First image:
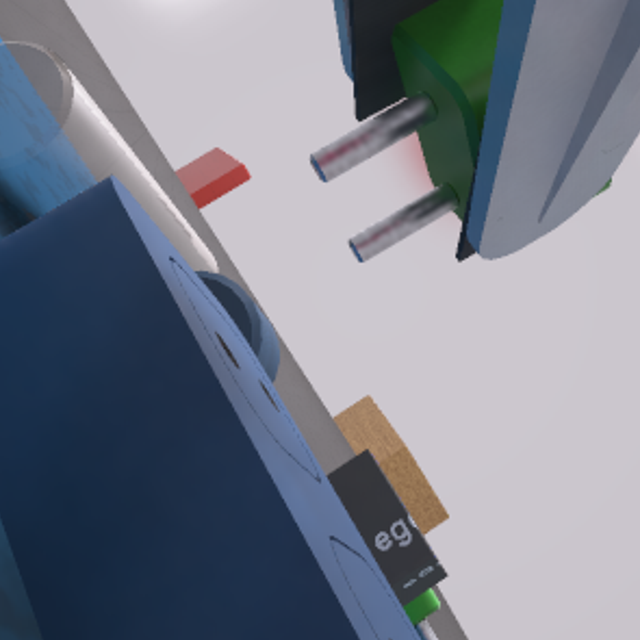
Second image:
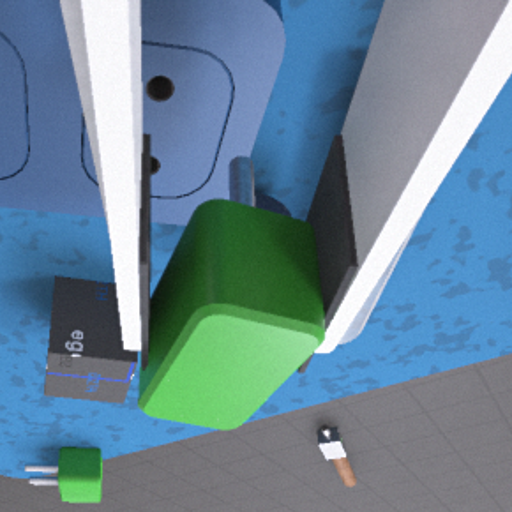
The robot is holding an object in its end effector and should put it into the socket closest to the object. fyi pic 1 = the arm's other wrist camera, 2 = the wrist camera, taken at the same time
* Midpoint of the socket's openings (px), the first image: [250, 375]
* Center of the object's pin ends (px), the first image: [335, 214]
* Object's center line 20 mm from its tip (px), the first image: [454, 144]
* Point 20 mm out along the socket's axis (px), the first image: [374, 296]
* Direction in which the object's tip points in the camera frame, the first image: [-0.86, 0.51, -0.08]
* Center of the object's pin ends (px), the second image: [220, 202]
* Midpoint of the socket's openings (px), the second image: [153, 129]
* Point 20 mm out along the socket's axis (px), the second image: [152, 199]
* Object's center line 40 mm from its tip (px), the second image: [222, 379]
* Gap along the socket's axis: 22 mm
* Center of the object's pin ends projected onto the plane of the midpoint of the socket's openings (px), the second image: [215, 124]
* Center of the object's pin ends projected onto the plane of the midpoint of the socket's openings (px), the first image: [202, 296]

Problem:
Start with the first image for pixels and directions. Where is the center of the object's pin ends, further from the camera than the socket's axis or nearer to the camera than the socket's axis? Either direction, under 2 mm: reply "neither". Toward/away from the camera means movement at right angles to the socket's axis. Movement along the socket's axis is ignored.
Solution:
Further

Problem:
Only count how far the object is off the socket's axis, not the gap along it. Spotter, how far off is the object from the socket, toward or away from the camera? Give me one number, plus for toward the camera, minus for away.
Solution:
-3 mm

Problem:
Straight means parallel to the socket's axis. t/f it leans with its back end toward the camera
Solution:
true

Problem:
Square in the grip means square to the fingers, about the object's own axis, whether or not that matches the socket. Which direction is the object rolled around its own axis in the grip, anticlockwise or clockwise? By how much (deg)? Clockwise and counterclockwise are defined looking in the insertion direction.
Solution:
Clockwise, 17 deg

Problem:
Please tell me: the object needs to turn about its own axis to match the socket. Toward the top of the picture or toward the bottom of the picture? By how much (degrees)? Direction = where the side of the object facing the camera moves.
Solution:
Down, 10 deg

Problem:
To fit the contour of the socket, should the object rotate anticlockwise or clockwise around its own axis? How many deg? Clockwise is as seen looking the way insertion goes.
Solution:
Anticlockwise, 10 deg
